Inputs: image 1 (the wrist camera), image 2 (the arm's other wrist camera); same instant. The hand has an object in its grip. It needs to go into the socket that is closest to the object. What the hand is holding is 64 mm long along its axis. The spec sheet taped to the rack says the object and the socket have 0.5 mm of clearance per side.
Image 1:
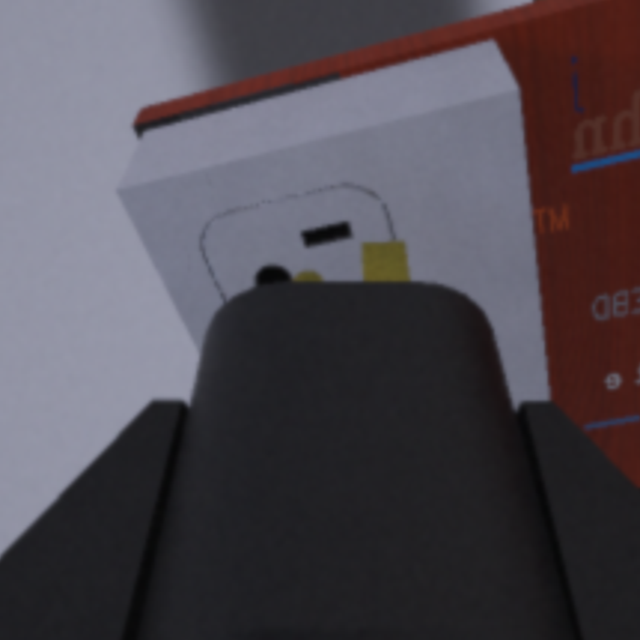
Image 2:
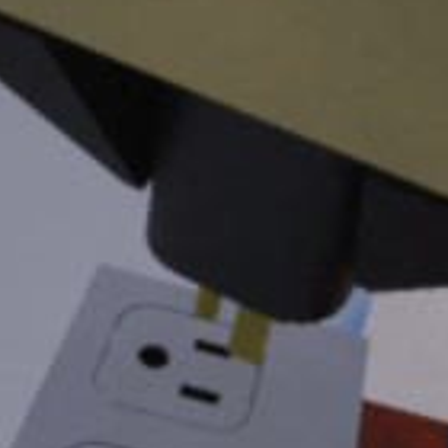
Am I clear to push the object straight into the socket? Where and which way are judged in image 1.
Not yet. Twist the object 14° counterclockwise, as seen from its tail end. Move the object 6 mm left and 6 mm away from the camera. Then slide it straight in.
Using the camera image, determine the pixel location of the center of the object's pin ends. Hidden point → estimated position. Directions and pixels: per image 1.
(347, 281)
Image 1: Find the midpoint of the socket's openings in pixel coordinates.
(307, 273)
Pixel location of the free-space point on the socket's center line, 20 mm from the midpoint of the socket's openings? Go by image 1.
(302, 352)
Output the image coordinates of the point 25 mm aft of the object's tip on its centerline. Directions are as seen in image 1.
(349, 398)
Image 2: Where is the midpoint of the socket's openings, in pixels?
(182, 364)
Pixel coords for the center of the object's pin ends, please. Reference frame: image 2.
(232, 326)
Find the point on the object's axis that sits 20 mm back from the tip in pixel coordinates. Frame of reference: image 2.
(254, 246)
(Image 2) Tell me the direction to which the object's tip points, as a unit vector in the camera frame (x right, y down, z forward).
[-0.17, 0.60, 0.78]
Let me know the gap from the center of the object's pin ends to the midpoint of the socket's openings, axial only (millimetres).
10
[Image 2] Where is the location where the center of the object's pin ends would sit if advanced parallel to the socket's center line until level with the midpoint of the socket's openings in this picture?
(223, 361)
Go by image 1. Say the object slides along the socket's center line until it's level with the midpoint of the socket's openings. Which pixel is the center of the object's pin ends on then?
(347, 244)
